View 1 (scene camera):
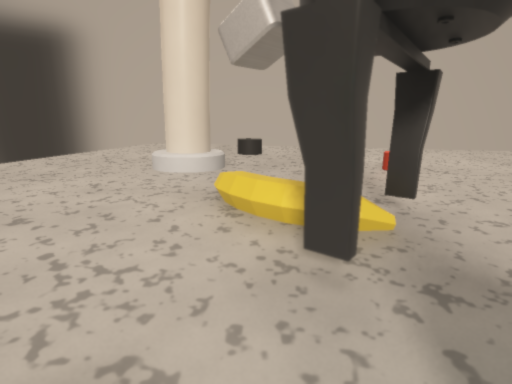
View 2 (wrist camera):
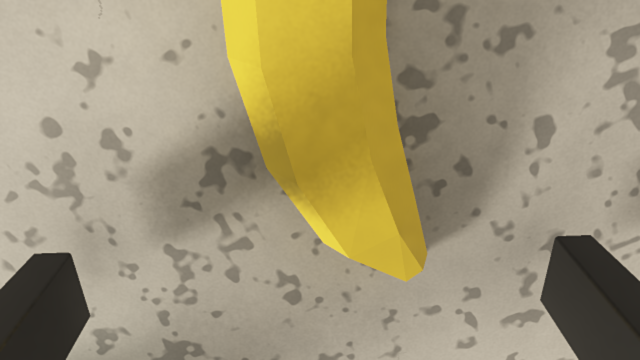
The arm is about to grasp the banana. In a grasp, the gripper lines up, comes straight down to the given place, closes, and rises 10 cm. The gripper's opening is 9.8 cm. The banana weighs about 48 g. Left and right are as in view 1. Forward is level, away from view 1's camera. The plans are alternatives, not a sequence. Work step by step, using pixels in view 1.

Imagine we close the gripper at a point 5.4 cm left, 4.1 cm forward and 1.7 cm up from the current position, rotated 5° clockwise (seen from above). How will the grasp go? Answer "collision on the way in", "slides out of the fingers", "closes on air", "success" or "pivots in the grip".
Open fingertips: (199, 178) and (308, 160)
Their height above the table: 2.9 cm
Way in: clear.
Between the pads: nothing. They close 0.6 cm short of it.
Answer: closes on air

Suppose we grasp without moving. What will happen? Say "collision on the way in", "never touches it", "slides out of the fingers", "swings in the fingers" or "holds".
Open fingertips: (333, 247) and (398, 197)
Their height above the table: 1.2 cm
Way in: clear.
The fingers overlap it by 0.5 cm from their tips.
They meet a corner or a slope.
That's too steep for friction to hold.
Answer: slides out of the fingers
